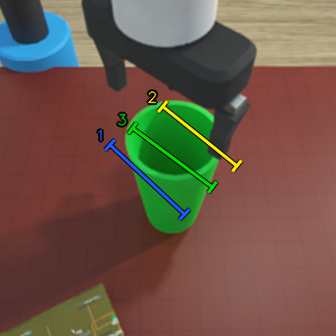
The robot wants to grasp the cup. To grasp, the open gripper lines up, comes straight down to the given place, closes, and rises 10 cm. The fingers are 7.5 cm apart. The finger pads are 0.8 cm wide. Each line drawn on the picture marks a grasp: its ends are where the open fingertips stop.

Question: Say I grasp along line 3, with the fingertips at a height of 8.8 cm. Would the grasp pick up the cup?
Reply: Yes.
